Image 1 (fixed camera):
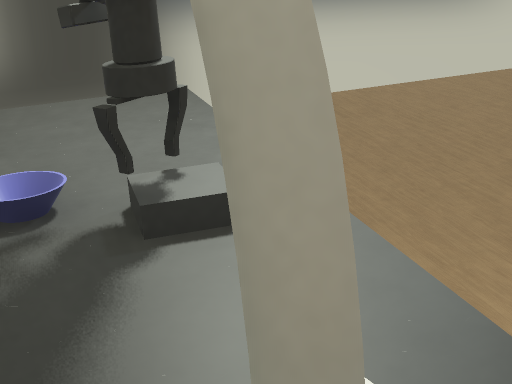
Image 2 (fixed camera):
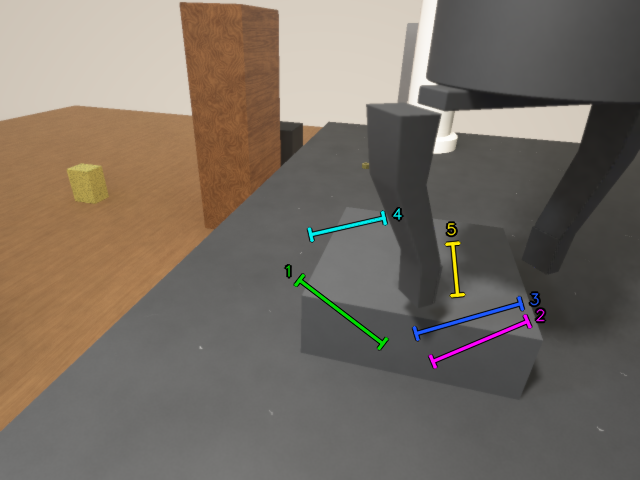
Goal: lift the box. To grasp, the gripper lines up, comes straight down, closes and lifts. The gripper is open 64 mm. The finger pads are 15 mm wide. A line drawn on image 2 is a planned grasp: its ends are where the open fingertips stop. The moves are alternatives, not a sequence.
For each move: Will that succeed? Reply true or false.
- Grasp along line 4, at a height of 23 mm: false
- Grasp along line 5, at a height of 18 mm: false
